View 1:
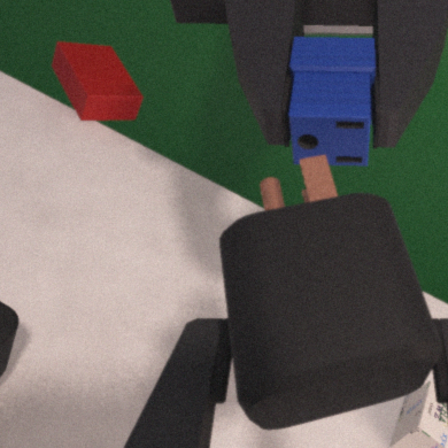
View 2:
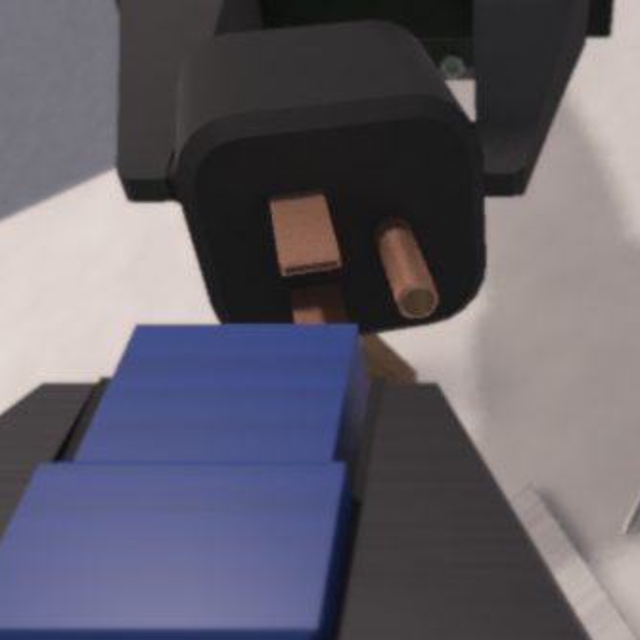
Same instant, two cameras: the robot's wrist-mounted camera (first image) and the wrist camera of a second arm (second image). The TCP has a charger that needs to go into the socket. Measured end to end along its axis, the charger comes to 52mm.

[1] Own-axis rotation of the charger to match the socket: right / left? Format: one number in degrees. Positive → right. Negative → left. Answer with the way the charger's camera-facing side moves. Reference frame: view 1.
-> 0
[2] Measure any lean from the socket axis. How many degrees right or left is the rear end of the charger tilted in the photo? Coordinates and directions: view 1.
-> 16° right.
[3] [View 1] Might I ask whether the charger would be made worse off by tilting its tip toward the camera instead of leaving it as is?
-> Yes
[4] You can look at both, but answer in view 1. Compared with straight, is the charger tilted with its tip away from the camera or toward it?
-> It's tilted with its tip toward the camera.
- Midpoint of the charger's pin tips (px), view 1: (292, 177)
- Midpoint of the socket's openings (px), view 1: (330, 142)
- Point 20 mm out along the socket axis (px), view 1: (326, 200)
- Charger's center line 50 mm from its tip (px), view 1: (341, 384)
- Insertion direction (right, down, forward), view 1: [0.03, -0.73, 0.68]
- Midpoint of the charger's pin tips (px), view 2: (367, 310)
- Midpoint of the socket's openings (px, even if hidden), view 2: (268, 391)
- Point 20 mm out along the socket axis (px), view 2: (300, 273)
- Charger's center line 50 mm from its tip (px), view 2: (318, 140)
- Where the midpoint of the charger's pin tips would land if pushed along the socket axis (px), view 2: (353, 390)
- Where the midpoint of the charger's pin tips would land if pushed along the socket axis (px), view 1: (297, 141)
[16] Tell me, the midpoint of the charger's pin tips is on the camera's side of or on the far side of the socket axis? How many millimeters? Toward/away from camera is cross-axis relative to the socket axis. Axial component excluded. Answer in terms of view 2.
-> Camera's side, 2.9 mm
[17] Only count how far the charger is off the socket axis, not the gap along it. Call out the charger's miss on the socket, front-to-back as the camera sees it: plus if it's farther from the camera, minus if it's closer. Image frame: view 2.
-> -2.9 mm
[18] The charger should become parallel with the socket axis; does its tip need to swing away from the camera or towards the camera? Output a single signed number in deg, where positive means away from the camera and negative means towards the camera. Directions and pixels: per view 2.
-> 11
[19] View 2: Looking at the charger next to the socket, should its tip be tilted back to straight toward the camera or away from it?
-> Its tip should be tilted back away from the camera.
